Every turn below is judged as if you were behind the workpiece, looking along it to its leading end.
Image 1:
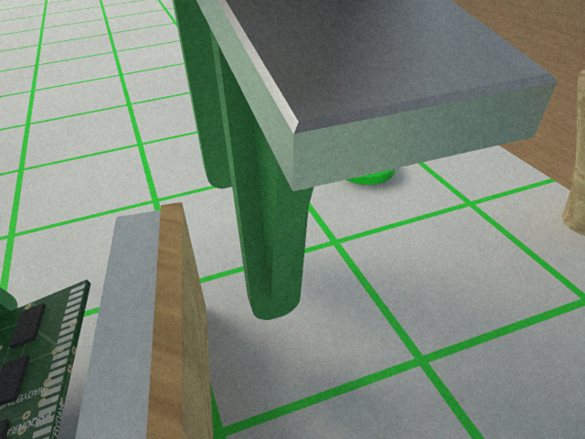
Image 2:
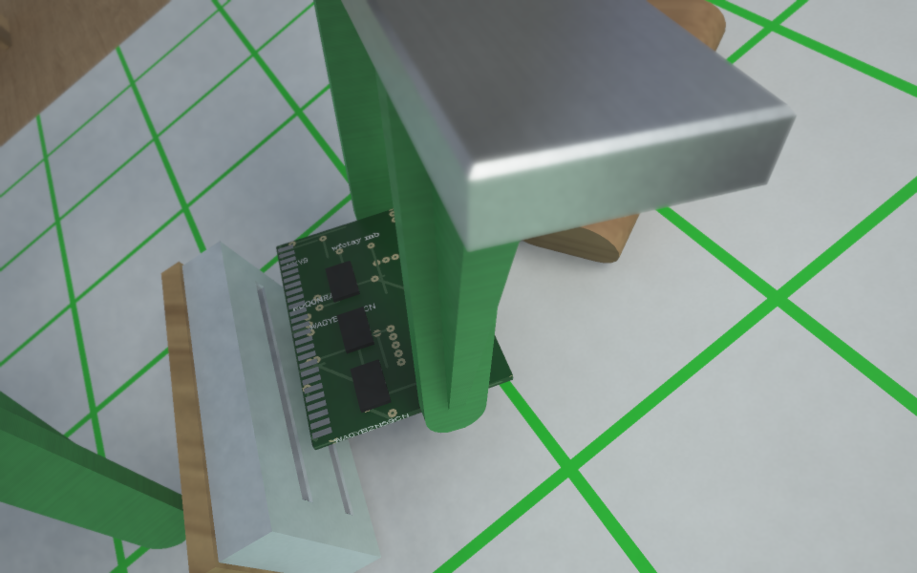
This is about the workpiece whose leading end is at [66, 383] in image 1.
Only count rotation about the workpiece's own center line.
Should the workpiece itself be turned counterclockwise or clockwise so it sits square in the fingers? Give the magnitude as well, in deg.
clockwise, 2°

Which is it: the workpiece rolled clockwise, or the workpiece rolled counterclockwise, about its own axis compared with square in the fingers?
counterclockwise
